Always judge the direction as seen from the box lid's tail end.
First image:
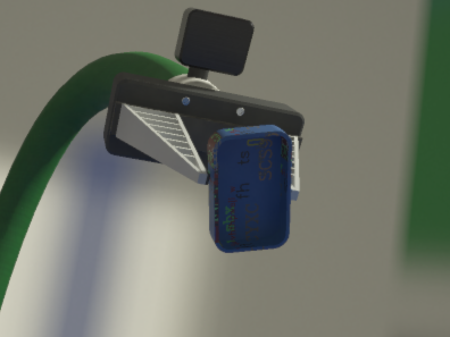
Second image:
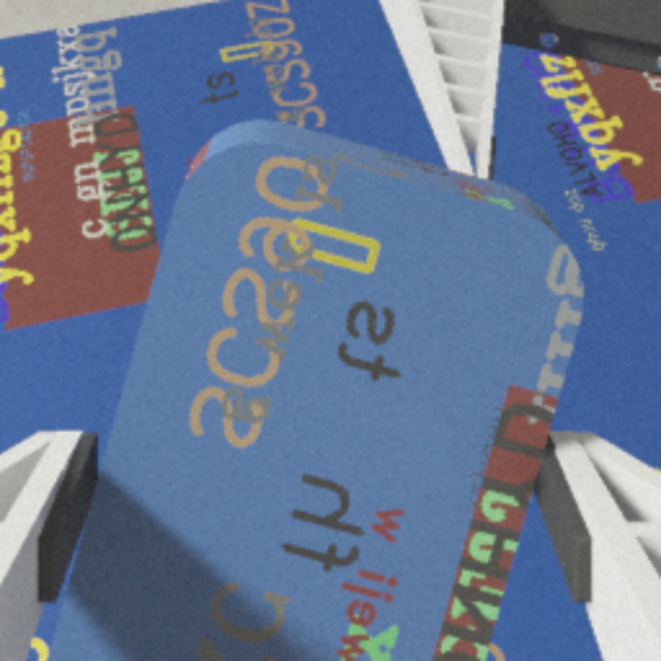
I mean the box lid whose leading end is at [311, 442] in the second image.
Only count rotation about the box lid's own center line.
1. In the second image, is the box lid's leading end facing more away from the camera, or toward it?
away
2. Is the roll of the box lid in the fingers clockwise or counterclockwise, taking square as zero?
clockwise
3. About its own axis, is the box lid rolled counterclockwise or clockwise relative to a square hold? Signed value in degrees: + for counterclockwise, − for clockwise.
-16
